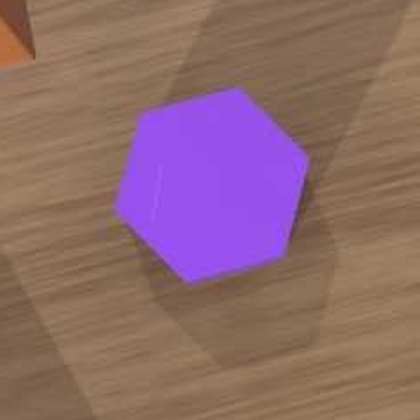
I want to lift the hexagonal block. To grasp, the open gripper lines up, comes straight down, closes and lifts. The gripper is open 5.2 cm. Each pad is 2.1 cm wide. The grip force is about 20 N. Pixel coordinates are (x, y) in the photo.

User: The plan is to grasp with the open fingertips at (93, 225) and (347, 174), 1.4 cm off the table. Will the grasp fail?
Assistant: No
